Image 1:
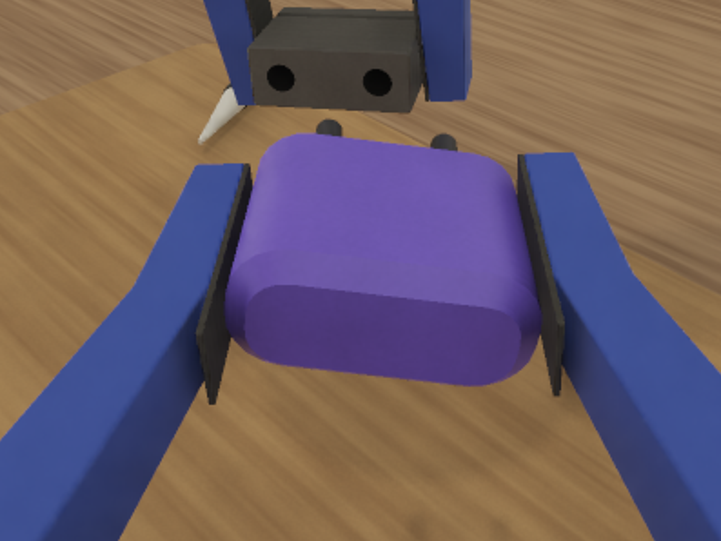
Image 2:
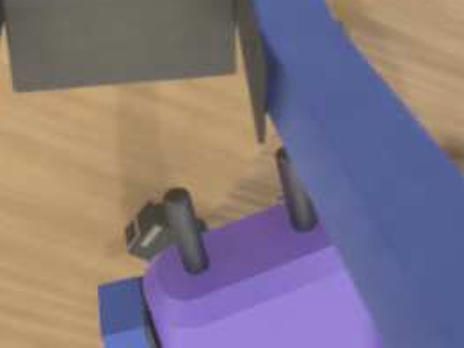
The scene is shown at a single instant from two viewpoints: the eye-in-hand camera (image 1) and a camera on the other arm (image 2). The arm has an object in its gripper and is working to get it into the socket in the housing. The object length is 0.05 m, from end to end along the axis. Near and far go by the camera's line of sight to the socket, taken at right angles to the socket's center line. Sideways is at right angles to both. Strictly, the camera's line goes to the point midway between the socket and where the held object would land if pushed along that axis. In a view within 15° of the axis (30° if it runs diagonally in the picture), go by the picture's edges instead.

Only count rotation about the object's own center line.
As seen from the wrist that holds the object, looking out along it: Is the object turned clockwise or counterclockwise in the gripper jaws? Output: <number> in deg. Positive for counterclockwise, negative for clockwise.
-10

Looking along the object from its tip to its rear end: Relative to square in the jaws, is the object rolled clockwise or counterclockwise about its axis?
Counterclockwise
